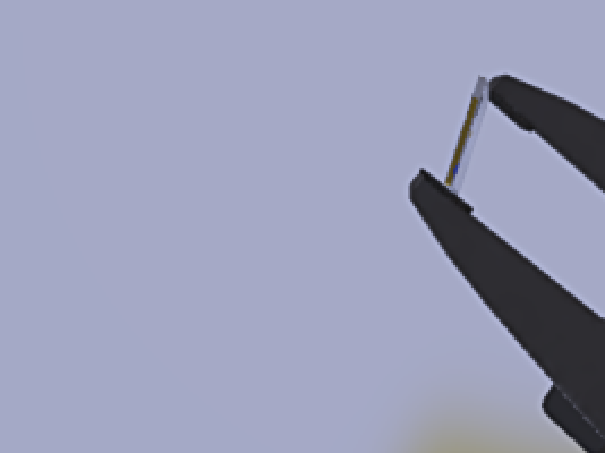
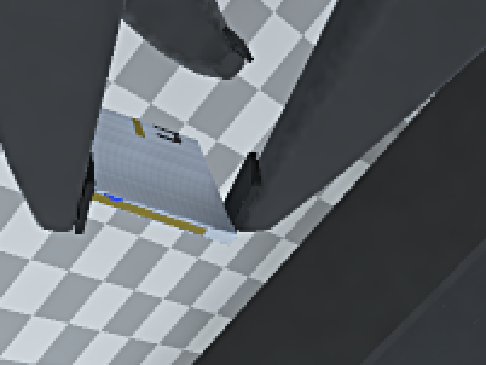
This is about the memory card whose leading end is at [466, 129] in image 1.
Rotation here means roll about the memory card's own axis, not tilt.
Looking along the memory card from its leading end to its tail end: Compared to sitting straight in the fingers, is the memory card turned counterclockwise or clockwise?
counterclockwise
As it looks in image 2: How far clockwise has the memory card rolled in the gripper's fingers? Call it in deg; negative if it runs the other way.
20
